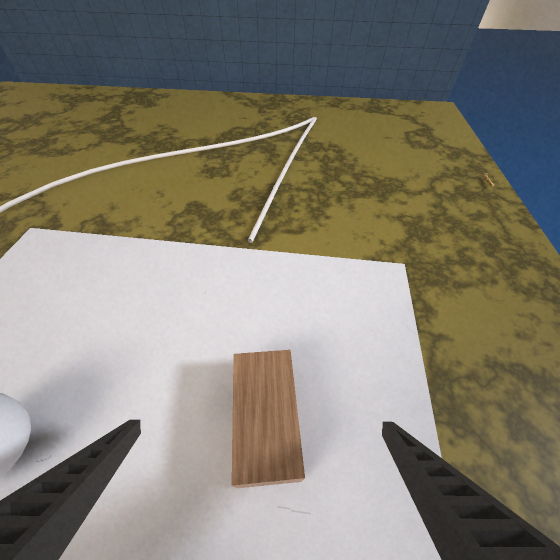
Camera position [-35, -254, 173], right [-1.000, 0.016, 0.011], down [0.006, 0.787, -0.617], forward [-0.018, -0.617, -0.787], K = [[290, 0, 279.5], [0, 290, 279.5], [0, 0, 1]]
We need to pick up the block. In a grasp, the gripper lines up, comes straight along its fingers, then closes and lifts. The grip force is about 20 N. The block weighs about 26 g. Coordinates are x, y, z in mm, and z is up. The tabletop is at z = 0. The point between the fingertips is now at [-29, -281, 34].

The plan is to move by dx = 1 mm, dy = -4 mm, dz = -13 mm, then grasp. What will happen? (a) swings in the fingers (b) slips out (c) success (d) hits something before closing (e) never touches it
c

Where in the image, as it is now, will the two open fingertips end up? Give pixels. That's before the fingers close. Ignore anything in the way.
[150, 424] and [371, 425]
